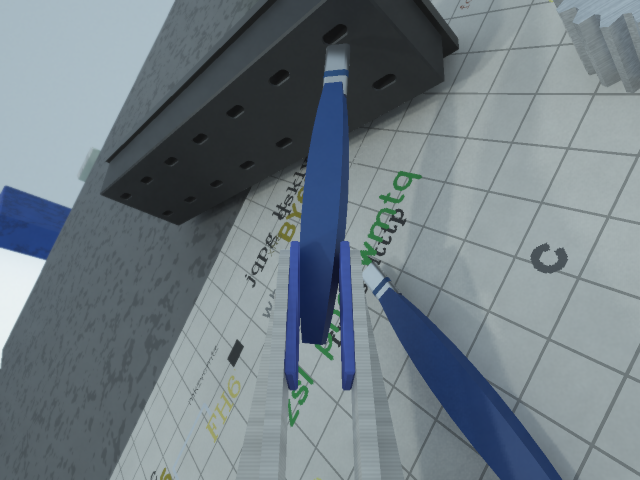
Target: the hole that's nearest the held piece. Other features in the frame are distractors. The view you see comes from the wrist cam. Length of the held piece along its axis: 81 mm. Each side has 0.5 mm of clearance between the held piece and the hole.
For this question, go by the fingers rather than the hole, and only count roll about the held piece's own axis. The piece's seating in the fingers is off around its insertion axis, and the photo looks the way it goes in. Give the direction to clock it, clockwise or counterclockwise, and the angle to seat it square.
clockwise, 16°
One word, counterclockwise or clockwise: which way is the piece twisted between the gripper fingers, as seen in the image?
counterclockwise
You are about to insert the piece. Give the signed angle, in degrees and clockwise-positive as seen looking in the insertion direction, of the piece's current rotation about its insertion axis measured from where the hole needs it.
+29°
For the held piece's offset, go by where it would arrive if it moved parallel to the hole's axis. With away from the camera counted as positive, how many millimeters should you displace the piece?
-1 mm
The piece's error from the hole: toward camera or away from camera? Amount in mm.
Away from camera, 1 mm.
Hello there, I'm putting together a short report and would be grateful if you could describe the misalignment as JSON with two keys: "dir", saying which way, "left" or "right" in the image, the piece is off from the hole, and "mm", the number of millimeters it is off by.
{"dir": "right", "mm": 1}
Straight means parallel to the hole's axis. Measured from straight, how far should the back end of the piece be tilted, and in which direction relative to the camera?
13°, toward the camera
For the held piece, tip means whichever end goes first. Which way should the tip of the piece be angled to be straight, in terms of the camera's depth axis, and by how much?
Away from the camera, 13°
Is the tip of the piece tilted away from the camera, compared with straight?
No
